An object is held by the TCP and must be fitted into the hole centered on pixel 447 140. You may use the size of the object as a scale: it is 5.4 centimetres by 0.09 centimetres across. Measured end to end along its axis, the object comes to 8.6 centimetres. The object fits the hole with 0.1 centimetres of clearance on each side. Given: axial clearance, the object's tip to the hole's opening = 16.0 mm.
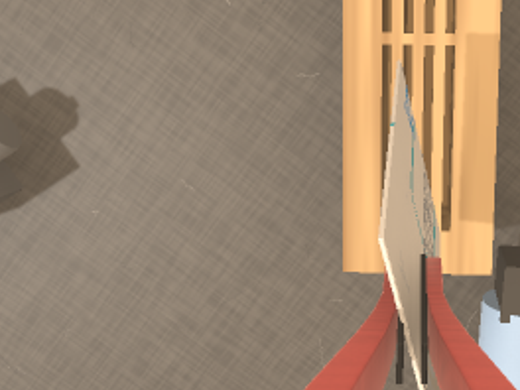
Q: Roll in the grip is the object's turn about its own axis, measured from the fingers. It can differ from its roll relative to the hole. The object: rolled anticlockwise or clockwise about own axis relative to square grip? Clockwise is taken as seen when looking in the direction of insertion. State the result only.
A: Anticlockwise
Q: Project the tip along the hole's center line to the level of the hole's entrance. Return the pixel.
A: (420, 142)
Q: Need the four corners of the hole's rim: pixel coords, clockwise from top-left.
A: (445, 45), (455, 45), (450, 231), (441, 231)
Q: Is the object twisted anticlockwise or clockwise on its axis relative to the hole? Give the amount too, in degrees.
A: Anticlockwise, 12°
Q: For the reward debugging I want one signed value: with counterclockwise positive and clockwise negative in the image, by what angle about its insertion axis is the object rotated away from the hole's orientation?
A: 12°
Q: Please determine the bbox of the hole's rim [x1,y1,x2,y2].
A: [441, 45, 455, 231]
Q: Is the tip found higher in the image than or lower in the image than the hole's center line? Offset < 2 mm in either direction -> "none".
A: none
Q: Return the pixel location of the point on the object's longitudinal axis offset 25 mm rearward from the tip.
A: (418, 195)
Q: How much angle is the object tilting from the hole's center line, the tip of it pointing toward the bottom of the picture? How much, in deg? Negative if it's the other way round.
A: -17
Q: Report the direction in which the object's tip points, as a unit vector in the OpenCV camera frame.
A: [0.01, -0.45, 0.89]
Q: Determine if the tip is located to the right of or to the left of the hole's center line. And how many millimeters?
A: Left, 8.1 mm
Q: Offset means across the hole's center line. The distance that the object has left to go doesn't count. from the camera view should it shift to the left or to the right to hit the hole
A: to the right
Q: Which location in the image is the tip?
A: (419, 150)
